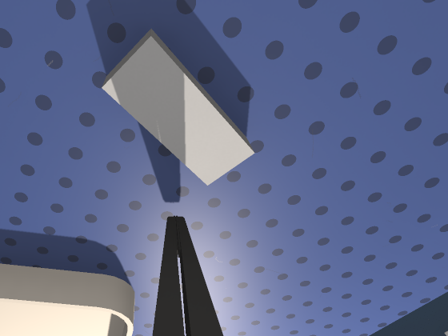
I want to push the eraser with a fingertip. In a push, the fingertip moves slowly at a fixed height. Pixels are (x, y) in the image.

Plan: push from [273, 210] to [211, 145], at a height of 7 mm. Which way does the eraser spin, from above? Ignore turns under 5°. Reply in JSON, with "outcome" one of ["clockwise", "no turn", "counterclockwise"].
{"outcome": "no turn"}
